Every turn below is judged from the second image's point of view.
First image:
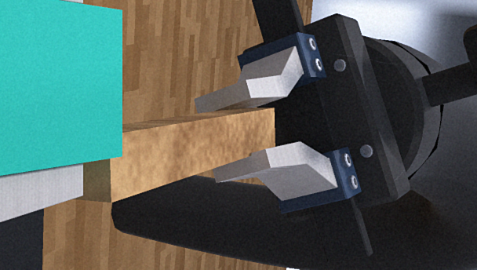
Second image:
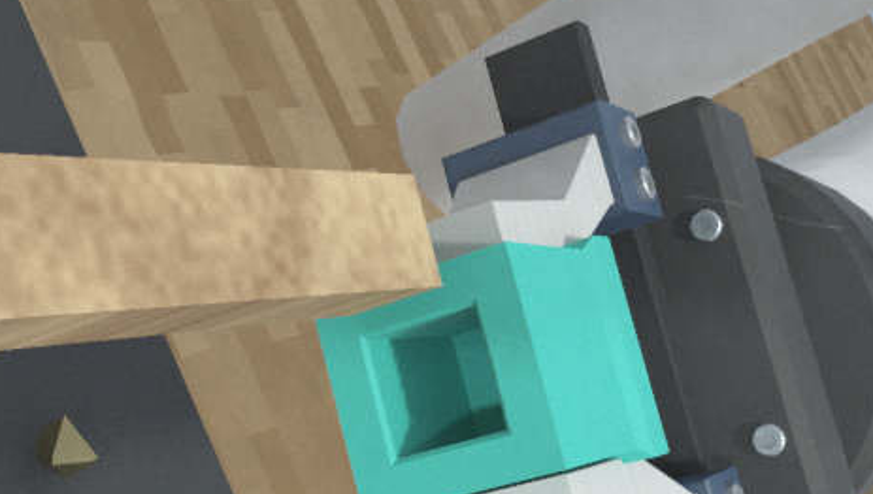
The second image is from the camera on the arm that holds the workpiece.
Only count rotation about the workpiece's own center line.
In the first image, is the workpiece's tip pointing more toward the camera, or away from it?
Toward
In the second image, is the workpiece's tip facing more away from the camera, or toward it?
Away
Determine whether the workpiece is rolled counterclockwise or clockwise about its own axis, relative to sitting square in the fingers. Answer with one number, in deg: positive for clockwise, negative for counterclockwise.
-17
